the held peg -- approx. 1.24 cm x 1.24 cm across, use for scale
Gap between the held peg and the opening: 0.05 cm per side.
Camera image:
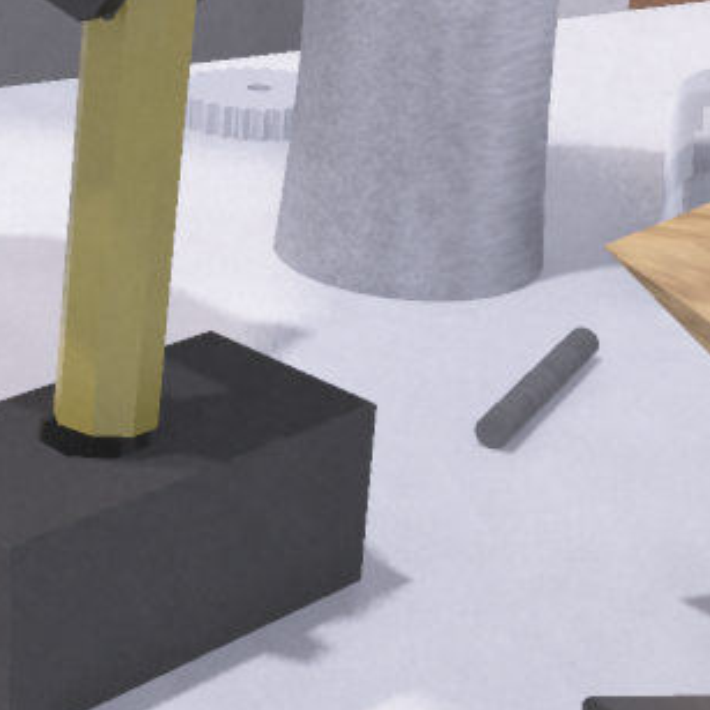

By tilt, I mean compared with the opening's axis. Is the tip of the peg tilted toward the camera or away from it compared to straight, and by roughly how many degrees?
Toward the camera, 6°
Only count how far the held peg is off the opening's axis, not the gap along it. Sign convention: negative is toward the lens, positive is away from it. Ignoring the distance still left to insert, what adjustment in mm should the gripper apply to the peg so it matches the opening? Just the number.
1
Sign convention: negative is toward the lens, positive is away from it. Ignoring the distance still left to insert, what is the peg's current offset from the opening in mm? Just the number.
-1
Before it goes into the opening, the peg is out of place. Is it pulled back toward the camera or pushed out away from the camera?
Pulled back
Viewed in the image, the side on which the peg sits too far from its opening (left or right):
Right
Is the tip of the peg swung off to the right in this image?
No.
